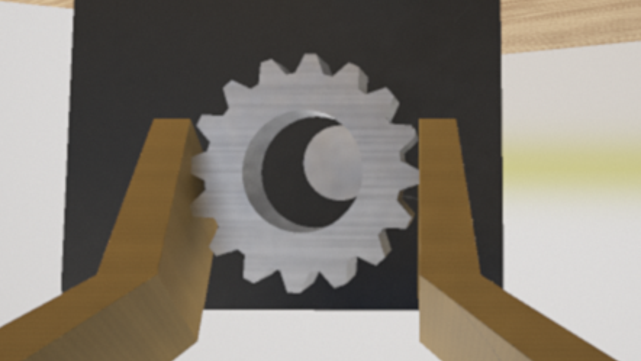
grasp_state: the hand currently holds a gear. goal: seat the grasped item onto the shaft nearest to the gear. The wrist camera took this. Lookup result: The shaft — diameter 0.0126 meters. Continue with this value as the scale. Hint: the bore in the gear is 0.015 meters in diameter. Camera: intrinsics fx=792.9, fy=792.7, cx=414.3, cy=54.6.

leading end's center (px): (315, 171)
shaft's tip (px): (340, 162)
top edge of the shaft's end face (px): (341, 125)
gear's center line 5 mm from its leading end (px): (309, 171)
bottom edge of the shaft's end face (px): (340, 200)
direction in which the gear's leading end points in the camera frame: [0.05, 0.15, 0.99]
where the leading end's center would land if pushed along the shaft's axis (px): (339, 164)

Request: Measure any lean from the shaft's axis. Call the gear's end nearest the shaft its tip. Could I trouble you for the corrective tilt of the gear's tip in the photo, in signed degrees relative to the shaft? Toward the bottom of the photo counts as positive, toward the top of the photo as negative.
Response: -3°
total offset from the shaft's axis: 0.3 mm
